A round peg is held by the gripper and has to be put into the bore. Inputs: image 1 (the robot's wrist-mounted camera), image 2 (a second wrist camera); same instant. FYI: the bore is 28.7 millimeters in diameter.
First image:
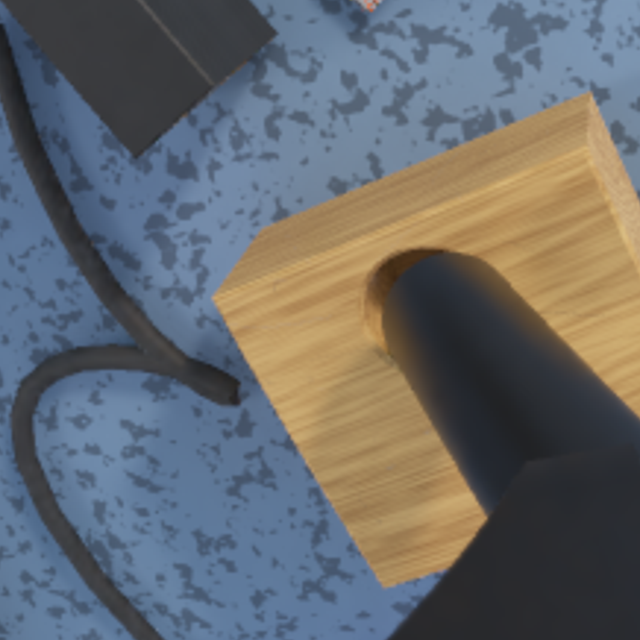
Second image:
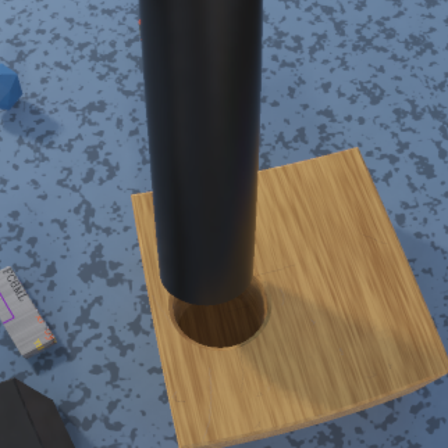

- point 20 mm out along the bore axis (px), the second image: [221, 284]

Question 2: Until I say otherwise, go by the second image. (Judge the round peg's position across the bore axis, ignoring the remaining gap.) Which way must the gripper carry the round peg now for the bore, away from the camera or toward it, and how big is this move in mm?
Toward the camera, 5.9 mm.
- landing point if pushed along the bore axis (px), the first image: [452, 291]
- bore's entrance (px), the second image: [220, 303]
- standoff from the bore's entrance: 11.4 mm

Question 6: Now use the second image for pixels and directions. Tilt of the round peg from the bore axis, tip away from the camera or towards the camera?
towards
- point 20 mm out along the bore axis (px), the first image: [416, 356]
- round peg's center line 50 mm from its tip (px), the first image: [520, 412]
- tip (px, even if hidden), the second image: [206, 274]
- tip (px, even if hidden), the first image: [446, 314]
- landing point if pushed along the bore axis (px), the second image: [206, 286]
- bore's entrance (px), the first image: [430, 313]
